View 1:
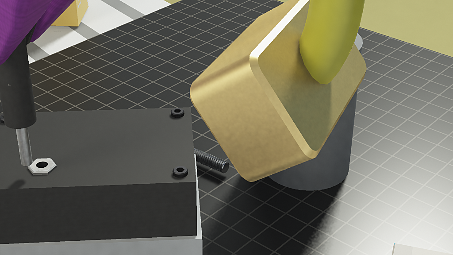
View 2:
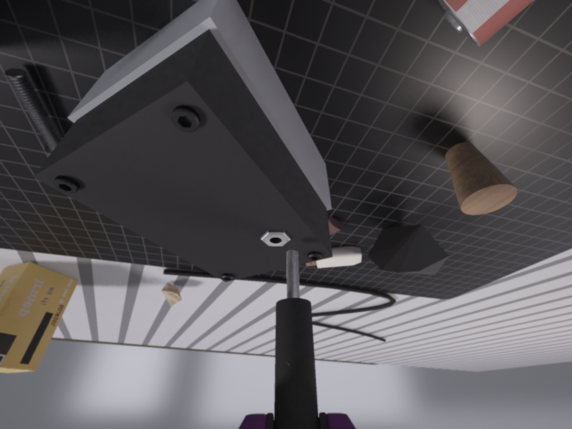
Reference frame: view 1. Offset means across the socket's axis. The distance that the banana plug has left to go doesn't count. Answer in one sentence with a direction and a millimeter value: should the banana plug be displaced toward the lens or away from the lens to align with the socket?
It should be displaced 3.2 mm away from the lens.

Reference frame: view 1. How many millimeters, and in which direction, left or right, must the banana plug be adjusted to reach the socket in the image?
5.1 mm, right
